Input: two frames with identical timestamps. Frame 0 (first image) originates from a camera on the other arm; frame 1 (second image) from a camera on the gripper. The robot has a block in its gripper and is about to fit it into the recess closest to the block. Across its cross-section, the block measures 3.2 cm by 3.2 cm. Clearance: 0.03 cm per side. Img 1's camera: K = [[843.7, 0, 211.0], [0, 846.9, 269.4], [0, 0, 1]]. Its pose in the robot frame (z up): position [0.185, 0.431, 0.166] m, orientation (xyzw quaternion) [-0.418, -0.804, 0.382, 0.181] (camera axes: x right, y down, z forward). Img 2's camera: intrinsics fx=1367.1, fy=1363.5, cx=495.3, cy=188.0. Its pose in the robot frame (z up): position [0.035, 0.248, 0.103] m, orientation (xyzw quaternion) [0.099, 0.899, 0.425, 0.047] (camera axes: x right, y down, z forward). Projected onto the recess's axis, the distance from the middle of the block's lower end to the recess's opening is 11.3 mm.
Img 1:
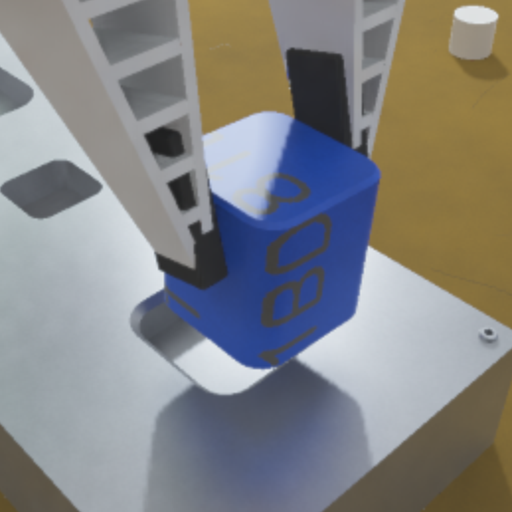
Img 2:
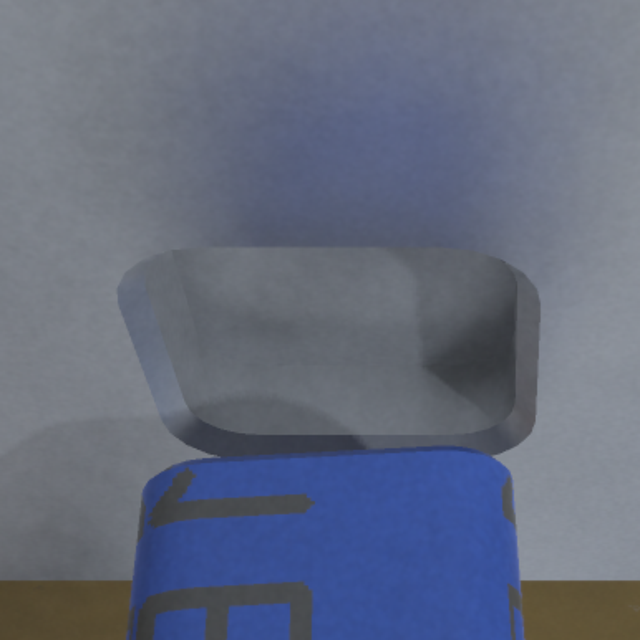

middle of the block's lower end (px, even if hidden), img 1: (259, 304)
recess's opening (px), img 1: (228, 319)
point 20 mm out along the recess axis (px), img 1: (227, 249)
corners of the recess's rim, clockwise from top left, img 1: (126, 317), (232, 254), (332, 321), (223, 397)
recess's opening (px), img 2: (339, 366)
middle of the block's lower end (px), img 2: (339, 527)
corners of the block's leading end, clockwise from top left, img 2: (143, 461), (501, 442), (500, 581), (203, 598)
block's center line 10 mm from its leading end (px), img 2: (337, 633)
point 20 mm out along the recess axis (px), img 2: (322, 571)
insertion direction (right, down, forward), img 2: [0.00, -0.77, 0.64]
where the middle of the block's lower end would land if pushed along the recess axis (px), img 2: (347, 421)
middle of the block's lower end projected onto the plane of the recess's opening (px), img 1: (259, 342)
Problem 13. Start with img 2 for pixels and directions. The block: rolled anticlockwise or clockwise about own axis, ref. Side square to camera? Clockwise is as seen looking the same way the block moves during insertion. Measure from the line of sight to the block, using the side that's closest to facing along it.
anticlockwise
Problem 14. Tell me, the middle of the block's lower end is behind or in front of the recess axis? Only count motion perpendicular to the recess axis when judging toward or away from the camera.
behind
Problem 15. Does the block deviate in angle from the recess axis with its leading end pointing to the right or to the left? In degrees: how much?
3 degrees left
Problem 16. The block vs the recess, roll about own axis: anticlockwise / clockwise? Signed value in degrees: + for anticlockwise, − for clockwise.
0
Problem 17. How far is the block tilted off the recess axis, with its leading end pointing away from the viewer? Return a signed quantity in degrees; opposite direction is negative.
-1
